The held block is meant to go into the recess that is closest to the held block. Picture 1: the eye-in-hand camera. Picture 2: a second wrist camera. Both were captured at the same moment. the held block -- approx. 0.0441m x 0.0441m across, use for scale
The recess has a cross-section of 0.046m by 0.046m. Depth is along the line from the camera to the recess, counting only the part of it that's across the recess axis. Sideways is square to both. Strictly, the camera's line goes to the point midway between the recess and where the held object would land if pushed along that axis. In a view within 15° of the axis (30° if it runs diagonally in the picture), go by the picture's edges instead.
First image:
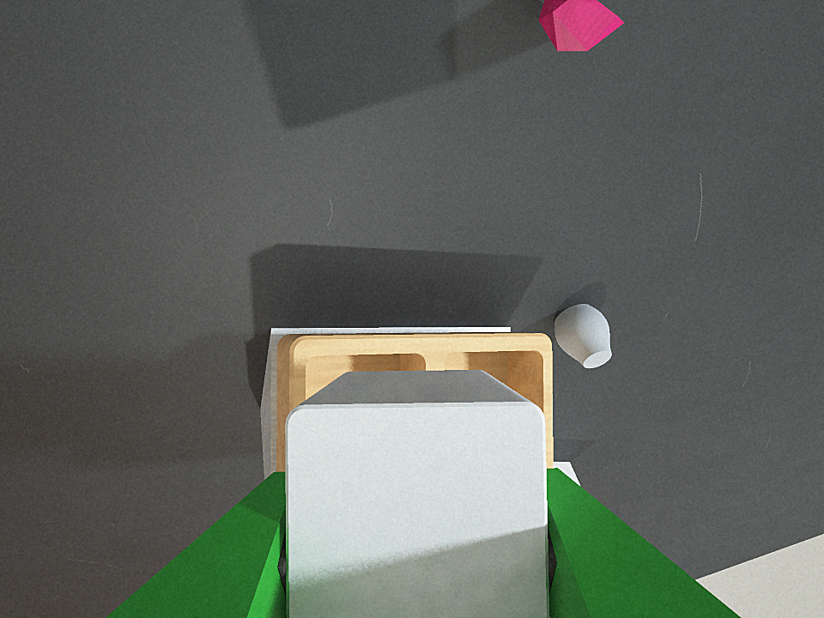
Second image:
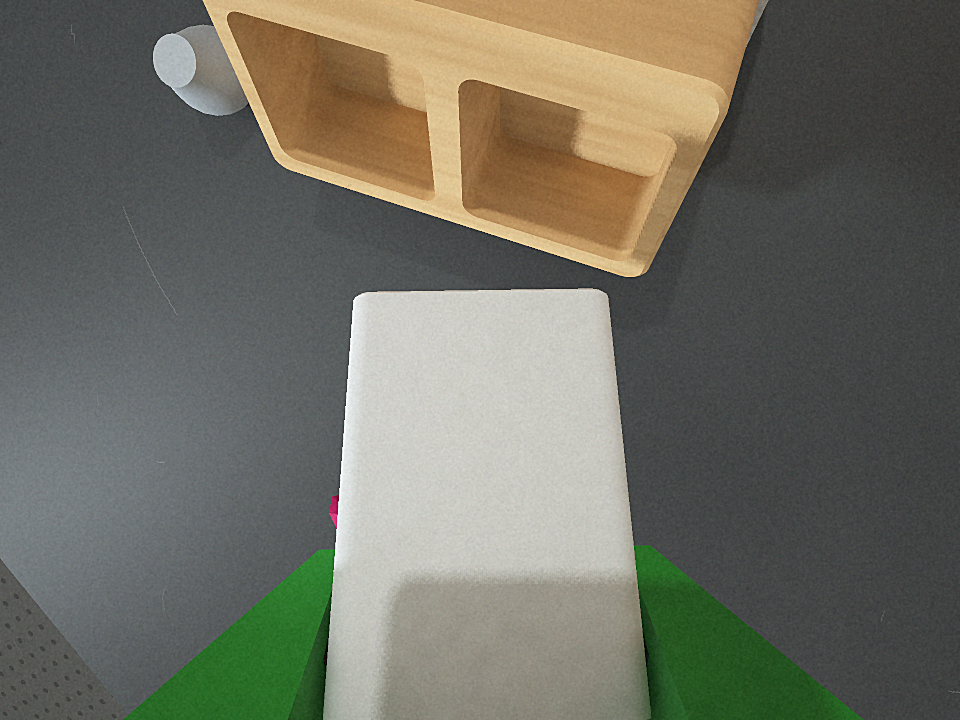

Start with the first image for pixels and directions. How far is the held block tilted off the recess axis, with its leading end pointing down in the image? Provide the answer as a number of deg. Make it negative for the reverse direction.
-11
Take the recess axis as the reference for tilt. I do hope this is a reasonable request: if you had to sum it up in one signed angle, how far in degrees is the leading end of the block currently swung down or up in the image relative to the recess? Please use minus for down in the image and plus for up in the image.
+11°
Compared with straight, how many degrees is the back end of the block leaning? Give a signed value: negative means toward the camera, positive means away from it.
-18°
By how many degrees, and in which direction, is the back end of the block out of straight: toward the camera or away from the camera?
18°, toward the camera
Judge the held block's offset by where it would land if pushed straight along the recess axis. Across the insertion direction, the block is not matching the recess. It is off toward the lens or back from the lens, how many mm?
Back from the lens, 2 mm.
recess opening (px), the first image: [368, 416]
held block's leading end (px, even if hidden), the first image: [415, 446]
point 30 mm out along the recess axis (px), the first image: [395, 432]
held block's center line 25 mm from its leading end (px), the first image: [415, 470]
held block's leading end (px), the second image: [481, 341]
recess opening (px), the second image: [553, 182]
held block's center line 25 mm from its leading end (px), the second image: [483, 463]
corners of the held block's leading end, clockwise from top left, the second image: [354, 292], [606, 288], [573, 376], [390, 379]
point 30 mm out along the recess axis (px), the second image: [510, 290]
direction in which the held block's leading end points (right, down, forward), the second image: [-0.01, -0.93, 0.37]
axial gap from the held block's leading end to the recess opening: 44 mm
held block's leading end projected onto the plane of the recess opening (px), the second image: [548, 176]
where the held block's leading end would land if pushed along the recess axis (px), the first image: [372, 420]
